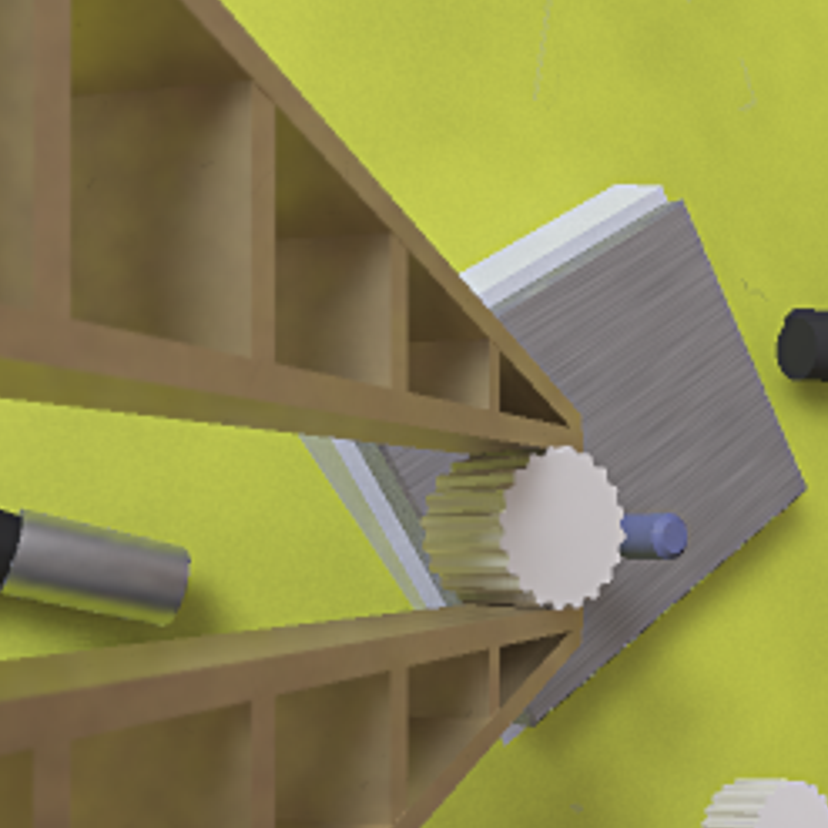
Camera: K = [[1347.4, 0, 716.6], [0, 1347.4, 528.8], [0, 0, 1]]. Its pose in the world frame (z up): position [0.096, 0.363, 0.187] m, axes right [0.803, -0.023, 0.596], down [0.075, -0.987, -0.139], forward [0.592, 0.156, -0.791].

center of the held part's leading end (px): [485, 530]
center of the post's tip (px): [674, 536]
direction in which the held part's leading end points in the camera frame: [-0.73, 0.02, 0.69]
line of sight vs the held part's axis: 37 degrees
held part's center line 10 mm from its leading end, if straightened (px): [534, 530]
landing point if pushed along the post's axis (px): [473, 530]
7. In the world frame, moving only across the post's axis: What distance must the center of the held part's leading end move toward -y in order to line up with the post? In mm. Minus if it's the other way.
-1.8
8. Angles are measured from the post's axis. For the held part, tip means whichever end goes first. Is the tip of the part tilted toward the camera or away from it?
toward
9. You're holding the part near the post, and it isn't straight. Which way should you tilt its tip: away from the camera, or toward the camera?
away
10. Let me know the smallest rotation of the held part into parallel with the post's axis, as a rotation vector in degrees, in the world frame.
[1, -4, -1]
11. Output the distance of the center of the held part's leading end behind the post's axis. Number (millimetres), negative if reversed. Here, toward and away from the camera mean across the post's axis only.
-30.9
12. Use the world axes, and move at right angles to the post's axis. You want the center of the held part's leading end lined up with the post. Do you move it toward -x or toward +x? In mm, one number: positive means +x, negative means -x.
30.7
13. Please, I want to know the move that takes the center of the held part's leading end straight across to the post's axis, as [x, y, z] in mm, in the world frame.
[30.7, 1.8, -2.8]
